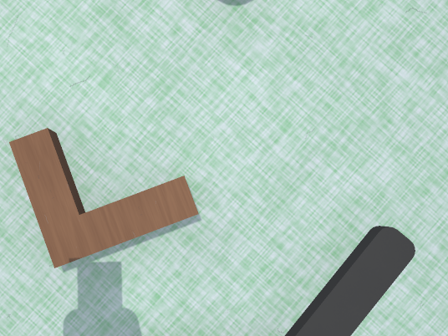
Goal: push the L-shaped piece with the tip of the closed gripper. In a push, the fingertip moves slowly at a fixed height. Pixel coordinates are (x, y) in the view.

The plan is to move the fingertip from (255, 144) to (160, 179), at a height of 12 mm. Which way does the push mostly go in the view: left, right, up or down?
left

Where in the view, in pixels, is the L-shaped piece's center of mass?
(94, 205)

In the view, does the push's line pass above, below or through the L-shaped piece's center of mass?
Through it

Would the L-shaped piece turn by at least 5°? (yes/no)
no
